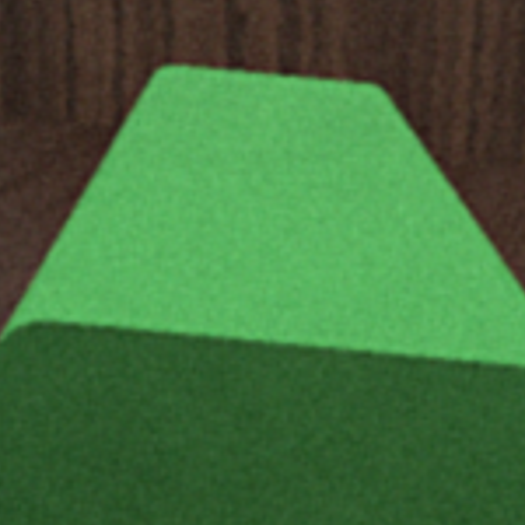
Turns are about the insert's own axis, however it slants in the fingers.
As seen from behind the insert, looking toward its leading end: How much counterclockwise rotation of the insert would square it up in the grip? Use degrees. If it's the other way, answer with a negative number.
+7
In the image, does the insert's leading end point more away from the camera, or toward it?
away
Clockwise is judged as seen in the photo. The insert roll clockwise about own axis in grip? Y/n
yes
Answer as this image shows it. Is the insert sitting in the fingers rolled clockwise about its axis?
yes
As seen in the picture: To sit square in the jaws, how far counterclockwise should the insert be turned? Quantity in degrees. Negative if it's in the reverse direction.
+7
